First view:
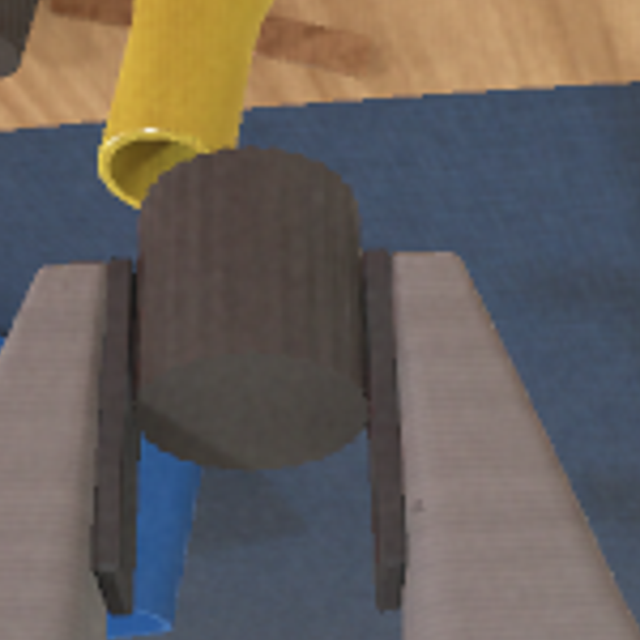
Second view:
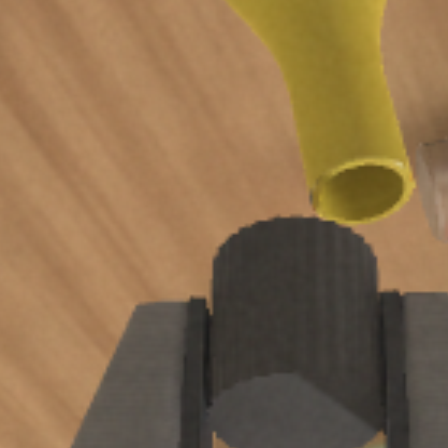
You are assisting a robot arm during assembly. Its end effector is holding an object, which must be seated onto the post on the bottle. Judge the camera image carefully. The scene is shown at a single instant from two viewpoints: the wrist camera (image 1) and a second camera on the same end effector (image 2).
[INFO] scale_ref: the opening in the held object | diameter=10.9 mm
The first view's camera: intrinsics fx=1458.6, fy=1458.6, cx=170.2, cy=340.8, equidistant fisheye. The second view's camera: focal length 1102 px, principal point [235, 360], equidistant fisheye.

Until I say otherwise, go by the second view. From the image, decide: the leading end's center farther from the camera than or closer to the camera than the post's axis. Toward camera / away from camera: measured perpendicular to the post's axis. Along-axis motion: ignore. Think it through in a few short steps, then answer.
The second view: leading end at [295, 268], post at [362, 193]
The first view: leading end at [249, 216], post at [163, 174]
Let g be the gap along the axis, d the offset away from the second view's camera, and s the offset to the right in the second view
s ≈ -7.7 mm
In the second view it looks 5.5 mm out along the axis: 0.79 g + 0.62 d + 0.03 s = 5.5
In the first view it looks 1.6 mm out along the axis: 0.77 g - 0.6 d + 0.21 s = 1.6
Solving: g = 5.7 mm, d = 2.0 mm
So: Farther
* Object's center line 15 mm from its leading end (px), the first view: [250, 398]
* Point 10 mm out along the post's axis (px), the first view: [140, 279]
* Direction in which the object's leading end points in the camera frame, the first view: [0.02, -0.84, 0.53]
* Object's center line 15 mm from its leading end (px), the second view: [296, 406]
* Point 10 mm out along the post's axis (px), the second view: [381, 278]
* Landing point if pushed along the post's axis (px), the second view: [287, 221]
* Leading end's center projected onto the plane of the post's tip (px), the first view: [259, 157]
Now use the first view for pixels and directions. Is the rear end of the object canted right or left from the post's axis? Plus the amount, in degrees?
Right, 8°
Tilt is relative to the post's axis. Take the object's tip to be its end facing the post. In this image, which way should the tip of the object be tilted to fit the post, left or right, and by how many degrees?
Right, 8 degrees
